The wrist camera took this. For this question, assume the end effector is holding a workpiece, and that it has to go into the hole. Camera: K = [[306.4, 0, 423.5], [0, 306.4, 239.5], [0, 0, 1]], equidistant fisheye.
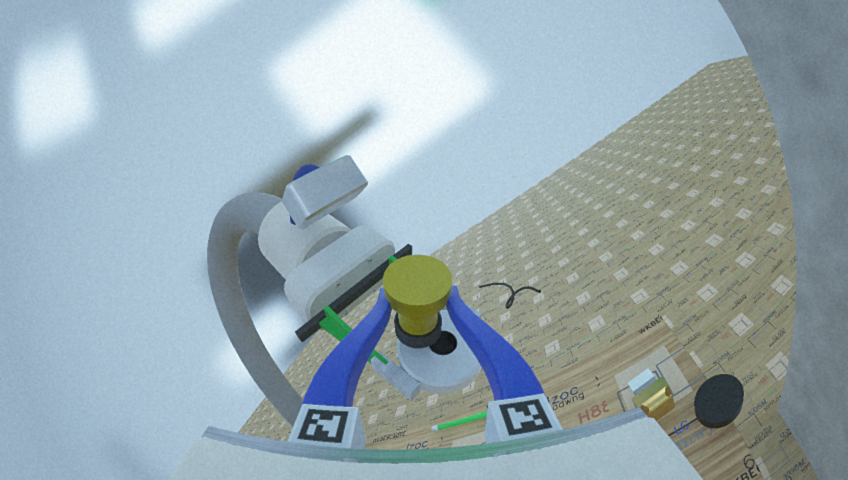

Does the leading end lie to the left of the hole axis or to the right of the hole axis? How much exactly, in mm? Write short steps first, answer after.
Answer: Leading end at (418, 339), hole at (442, 342)
Gap along the axis ≈ 2.3 mm
Pushed straight in, it lands at (418, 341)
Its miss has a component of 24.4 px to the left
Scale that way ≈ 1.47 px/mm
Offset = 24.4 / 1.47 = 16.6 mm
Answer: 16.6 mm left
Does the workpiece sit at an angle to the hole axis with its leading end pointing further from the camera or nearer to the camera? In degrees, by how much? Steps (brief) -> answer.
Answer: Leading end at (418, 339)
50 mm back along its center line: (417, 292)
If it were straight, that would be at (416, 294)
The difference has a component of 1.3 px further from the camera
At about 1.41 px/mm, that's 1.3 / 1.41 = 0.9 mm
Its back end leans asin(0.9 / 50) = 1° that way, so its leading end points nearer to the camera
Answer: 1° nearer
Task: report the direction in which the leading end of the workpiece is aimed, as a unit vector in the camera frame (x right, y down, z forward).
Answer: [-0.01, 0.77, 0.64]
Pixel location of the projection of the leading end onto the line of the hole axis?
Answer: (442, 340)
